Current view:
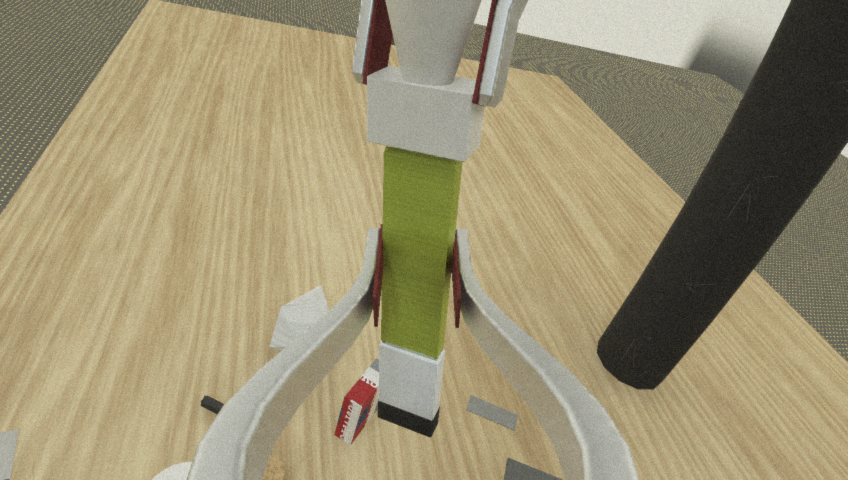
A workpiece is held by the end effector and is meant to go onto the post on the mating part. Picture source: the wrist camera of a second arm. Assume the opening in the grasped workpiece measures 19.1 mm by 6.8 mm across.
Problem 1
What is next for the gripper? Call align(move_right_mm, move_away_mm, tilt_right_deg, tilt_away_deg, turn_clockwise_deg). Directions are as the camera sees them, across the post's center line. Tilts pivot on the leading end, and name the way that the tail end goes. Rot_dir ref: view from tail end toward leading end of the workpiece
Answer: align(0.0, 0.0, 0, 0, 0)
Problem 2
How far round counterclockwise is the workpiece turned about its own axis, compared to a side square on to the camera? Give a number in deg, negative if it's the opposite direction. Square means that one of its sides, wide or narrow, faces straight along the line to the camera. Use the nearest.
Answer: -21.2
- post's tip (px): (423, 151)
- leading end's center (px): (423, 143)
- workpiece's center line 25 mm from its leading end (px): (430, 27)
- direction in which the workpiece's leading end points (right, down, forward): [-0.05, 0.85, 0.53]
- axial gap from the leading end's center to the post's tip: 1.8 mm
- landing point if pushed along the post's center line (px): (423, 151)
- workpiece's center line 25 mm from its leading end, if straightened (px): (430, 27)
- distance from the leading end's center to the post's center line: 0.0 mm
